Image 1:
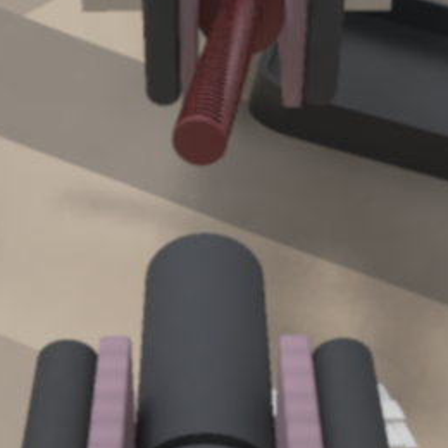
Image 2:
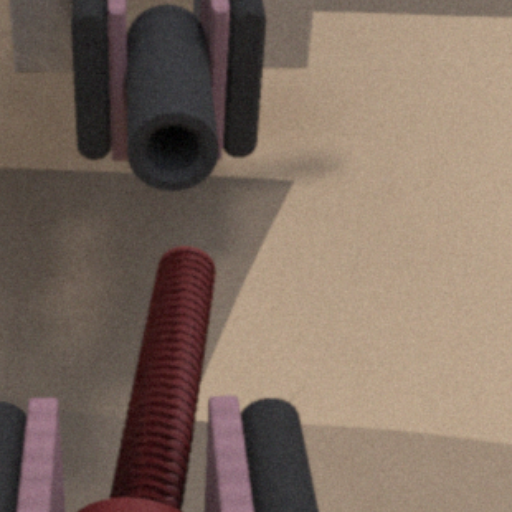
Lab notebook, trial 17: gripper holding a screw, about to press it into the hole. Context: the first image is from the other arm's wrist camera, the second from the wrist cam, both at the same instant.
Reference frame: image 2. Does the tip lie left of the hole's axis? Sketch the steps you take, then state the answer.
Tip at (187, 268), hole at (173, 153)
Gap along the axis ≈ 22.9 mm
Pushed straight in, it lands at (178, 143)
Its miss has a component of 5.5 px right
Scale that way ≈ 8.72 px/mm
Offset = 5.5 / 8.72 = 0.6 mm
So: No

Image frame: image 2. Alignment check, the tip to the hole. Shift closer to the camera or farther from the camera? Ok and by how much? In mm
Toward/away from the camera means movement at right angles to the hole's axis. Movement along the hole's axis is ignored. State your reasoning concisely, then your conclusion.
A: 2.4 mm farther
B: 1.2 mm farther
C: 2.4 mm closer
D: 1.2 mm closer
Image 2: tip at (187, 268), hole at (173, 153)
Image 1: tip at (198, 142), hole at (204, 282)
Let g be the gap along the axis, d the offset away from image 2's camera, and s the offset to the right in image 2
s ≈ 0.6 mm
In image 2 it looks 11.3 mm out along the axis: 0.54 g + 0.84 d = 11.3
In image 1 it looks 14.5 mm out along the axis: 0.59 g - 0.81 d + 0.06 s = 14.5
Solving: g = 22.8 mm, d = -1.2 mm
So: B

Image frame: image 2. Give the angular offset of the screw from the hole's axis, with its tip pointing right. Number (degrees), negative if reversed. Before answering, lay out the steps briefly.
Tip at (187, 268)
20 mm back along its center line: (161, 413)
If it were straight, that would be at (197, 414)
The difference has a component of 36.0 px left
At about 11.67 px/mm, that's 36.0 / 11.67 = 3.1 mm
Its back end leans asin(3.1 / 20) = 9° that way, so its tip points right
So: +9
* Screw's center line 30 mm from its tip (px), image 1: (235, 27)
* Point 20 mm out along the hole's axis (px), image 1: (203, 167)
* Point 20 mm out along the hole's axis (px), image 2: (180, 260)
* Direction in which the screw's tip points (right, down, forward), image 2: [0.15, -0.66, 0.73]
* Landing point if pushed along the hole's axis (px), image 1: (198, 270)
